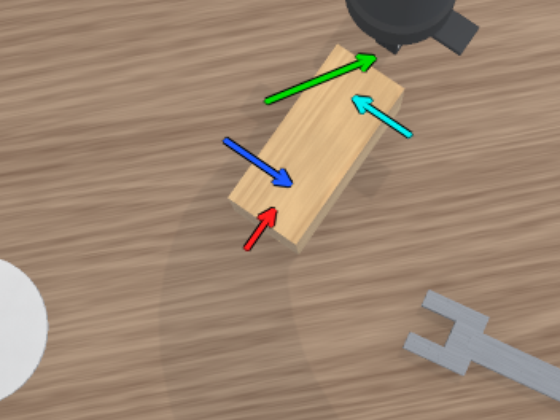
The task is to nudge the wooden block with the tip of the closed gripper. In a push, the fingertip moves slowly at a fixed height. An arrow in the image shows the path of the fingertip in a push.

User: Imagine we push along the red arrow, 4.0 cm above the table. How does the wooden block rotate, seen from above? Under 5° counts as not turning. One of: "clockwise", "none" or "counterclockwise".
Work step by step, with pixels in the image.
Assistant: The push goes from [246, 248] to [273, 210].
In the image, it goes mostly up.
The center of mass is at [317, 151].
The push's line passes through the center of mass.
Pushing up, through the center of mass, slides it with almost no turn.
Answer: none
